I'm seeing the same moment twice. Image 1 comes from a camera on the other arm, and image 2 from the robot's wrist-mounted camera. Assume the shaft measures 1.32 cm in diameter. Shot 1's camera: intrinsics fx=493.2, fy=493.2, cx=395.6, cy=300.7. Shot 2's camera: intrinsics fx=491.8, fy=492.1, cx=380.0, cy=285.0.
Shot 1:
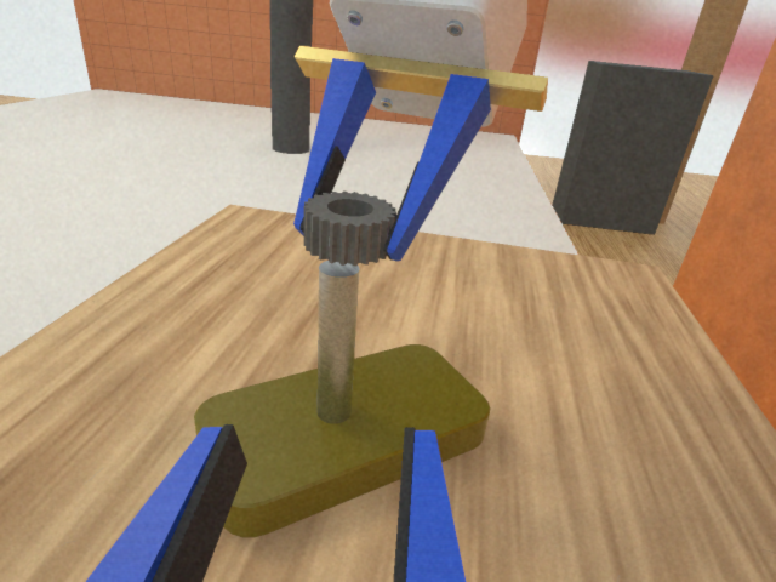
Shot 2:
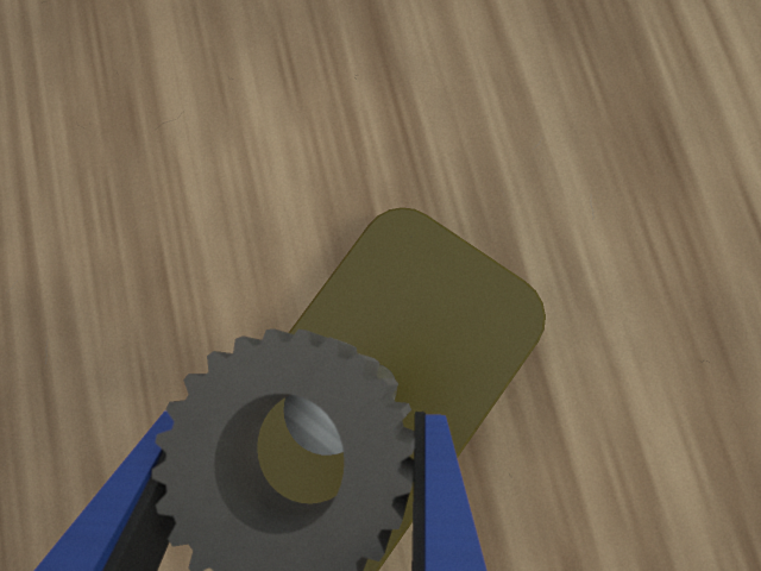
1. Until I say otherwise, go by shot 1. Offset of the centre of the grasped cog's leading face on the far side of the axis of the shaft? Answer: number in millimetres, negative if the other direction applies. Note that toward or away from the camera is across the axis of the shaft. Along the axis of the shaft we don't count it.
3.3
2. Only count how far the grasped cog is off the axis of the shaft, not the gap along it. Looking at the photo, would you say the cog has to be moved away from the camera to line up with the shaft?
No
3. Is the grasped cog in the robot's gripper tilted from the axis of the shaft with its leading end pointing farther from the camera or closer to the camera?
Farther
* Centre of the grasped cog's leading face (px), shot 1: x=348, y=244
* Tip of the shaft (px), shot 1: x=339, y=267
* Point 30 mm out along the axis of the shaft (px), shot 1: x=342, y=176
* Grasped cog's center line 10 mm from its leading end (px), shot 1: x=350, y=216
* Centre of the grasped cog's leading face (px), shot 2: x=309, y=445
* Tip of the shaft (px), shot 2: x=326, y=408
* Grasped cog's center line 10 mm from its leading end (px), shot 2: x=286, y=457
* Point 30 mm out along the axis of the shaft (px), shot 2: x=258, y=440
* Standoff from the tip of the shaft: 6.9 mm
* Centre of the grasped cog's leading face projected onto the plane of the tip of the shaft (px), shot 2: x=320, y=438
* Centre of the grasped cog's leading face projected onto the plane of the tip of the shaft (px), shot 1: x=347, y=264
